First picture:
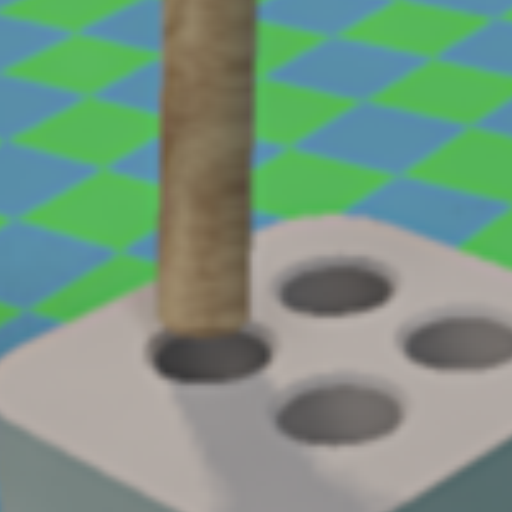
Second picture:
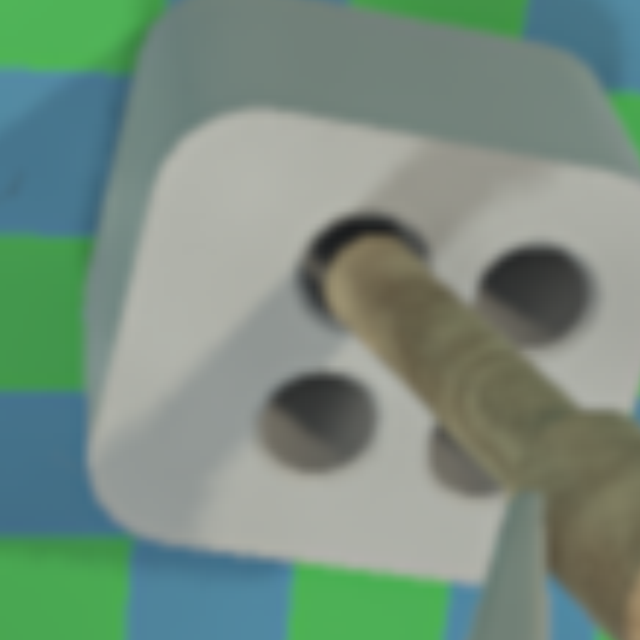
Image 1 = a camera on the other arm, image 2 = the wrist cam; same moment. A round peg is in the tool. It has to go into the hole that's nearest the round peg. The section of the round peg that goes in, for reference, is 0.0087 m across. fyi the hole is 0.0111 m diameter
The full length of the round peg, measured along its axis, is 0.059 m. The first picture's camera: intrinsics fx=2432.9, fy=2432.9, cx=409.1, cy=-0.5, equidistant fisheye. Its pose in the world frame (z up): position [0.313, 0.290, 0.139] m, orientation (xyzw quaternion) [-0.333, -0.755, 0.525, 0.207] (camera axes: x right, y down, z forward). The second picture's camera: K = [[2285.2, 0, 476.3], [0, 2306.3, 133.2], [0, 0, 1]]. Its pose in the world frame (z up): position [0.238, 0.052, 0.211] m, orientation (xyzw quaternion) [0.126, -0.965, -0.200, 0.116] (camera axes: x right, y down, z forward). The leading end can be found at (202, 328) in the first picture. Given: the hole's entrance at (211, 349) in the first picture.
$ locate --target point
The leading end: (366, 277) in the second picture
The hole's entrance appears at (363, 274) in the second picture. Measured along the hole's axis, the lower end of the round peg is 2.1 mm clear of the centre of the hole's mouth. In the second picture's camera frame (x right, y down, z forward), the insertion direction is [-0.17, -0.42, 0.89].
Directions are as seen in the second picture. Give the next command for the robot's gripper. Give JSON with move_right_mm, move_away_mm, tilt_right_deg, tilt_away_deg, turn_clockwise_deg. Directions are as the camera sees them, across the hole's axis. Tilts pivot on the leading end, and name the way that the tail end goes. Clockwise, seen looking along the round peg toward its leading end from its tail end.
{"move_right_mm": -0.2, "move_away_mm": 0.7, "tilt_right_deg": -16, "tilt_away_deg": 0, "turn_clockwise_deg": 0}

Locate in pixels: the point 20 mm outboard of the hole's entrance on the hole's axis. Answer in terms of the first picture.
(195, 151)

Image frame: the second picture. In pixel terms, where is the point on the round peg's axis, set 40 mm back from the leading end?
(577, 481)

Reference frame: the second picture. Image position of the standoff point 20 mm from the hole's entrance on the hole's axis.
(394, 389)

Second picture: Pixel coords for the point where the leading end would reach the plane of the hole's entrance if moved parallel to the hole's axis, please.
(363, 266)

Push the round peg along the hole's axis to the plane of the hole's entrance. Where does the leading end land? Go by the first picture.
(204, 348)

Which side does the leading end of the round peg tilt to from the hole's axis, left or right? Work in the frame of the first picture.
Left
